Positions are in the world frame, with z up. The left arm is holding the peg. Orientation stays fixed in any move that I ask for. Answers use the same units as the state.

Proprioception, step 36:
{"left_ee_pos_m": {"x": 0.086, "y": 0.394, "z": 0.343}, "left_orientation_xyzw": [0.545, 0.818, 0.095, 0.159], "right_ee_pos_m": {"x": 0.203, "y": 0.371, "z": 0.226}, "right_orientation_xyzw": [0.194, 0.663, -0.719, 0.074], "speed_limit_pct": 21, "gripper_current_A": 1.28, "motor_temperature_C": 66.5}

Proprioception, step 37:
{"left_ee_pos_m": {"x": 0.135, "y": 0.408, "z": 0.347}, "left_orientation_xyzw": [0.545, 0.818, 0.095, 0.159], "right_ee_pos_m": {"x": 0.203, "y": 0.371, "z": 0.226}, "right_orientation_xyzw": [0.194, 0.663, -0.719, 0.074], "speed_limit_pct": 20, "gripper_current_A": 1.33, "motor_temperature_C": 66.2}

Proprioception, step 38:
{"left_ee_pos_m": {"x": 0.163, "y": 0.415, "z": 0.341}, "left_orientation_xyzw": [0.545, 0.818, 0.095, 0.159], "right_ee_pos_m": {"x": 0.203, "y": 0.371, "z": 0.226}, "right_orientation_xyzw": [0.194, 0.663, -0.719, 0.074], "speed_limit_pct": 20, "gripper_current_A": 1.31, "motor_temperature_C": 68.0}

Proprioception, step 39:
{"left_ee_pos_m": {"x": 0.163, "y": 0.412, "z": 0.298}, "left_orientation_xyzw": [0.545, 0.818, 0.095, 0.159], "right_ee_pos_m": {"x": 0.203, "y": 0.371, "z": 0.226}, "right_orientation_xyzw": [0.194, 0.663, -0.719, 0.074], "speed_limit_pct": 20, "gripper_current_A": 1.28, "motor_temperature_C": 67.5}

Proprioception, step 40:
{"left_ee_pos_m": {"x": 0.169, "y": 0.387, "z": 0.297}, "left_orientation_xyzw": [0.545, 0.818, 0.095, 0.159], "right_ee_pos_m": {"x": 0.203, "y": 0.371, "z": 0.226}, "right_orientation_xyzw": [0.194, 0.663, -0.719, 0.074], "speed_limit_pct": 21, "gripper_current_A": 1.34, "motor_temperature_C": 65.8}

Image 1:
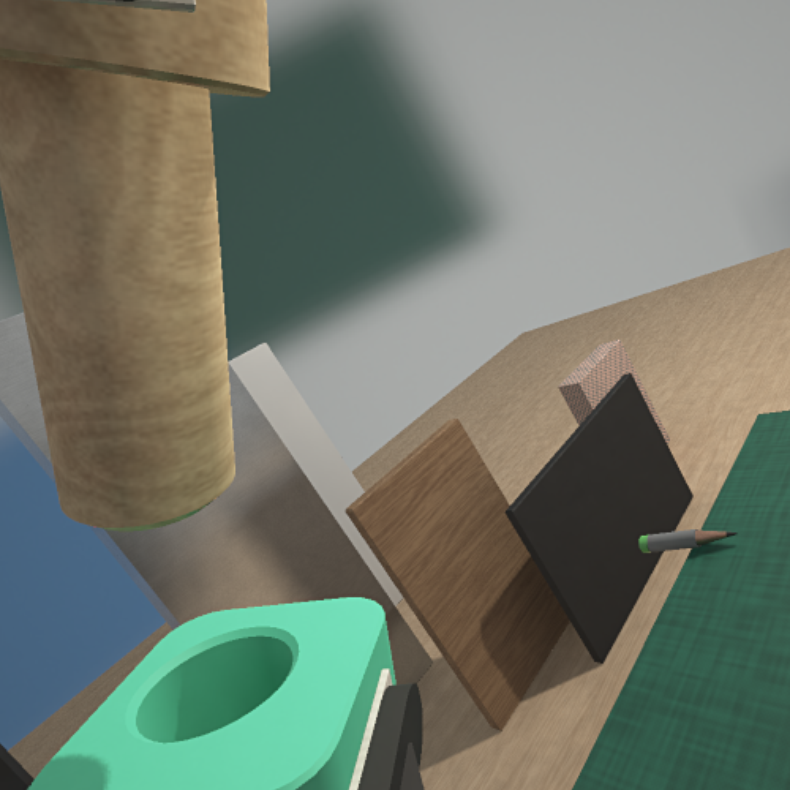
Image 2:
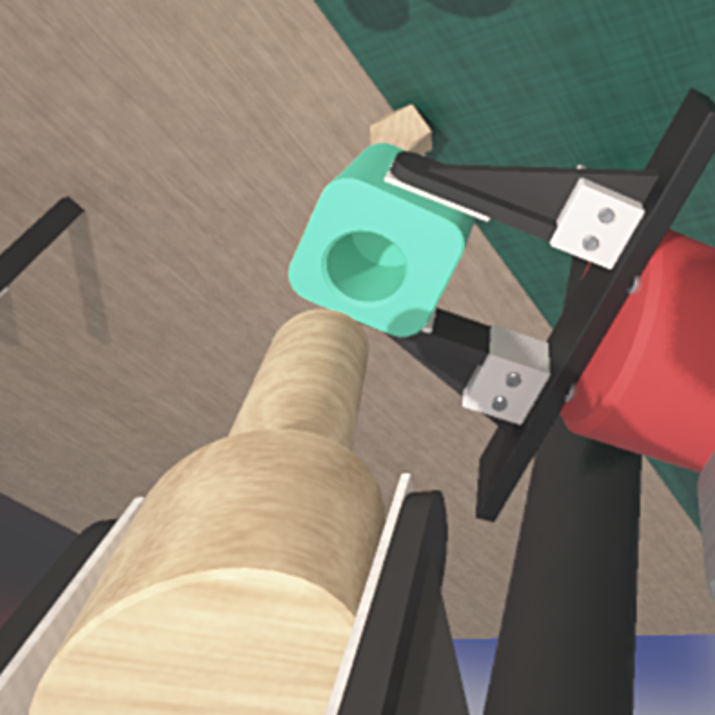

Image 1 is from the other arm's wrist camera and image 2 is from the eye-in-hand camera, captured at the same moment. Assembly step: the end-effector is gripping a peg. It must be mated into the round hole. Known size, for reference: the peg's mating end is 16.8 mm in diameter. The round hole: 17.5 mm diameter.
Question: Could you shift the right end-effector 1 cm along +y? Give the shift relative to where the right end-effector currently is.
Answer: {"x": 0.000, "y": 0.010, "z": 0.000}
